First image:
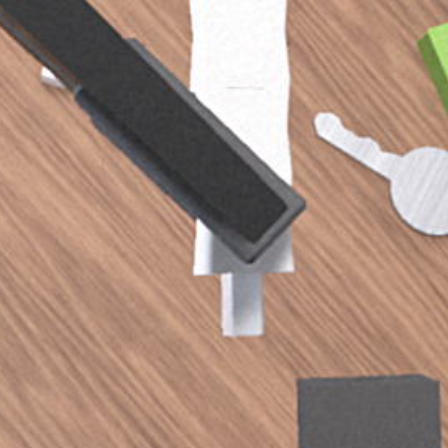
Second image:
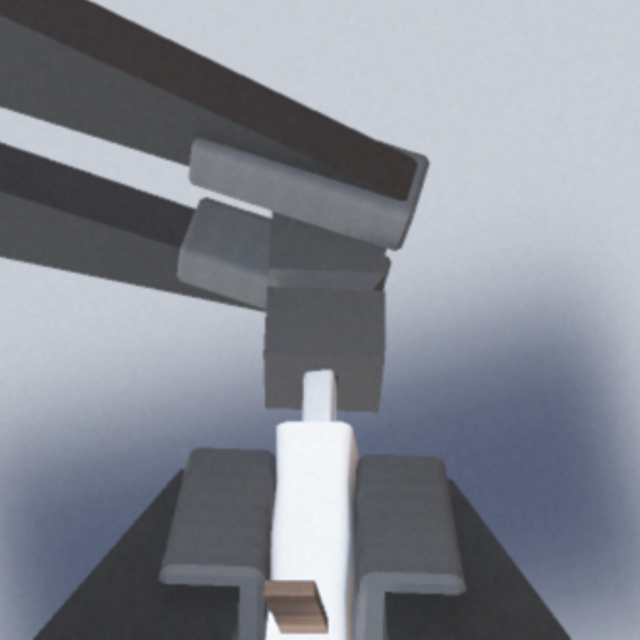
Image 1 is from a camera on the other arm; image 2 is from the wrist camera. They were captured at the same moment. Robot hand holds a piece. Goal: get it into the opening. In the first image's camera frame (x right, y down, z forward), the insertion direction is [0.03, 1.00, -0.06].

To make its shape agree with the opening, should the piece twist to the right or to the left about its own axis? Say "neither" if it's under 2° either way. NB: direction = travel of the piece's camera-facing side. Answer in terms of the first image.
left
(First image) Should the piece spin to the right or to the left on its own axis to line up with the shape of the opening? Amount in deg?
left, 7°
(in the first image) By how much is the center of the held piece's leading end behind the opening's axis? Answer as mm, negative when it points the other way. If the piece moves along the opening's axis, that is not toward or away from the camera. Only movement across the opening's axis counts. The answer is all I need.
-1.0
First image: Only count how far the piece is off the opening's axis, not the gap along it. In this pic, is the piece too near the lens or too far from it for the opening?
Too near
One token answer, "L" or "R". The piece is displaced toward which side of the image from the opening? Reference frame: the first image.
L
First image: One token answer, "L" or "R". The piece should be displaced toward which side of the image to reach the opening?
R
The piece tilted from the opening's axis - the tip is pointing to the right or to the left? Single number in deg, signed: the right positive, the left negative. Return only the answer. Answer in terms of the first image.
0
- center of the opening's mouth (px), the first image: [365, 380]
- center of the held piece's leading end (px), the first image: [245, 335]
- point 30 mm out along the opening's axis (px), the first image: [357, 65]
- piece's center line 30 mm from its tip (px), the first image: [238, 17]
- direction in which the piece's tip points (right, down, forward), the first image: [0.03, 1.00, -0.06]
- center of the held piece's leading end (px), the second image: [320, 379]
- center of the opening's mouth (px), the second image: [323, 384]
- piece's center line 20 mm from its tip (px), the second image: [312, 615]
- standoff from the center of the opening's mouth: 4.6 mm
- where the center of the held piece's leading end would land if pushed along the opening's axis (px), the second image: [322, 330]
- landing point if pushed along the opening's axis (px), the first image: [246, 384]
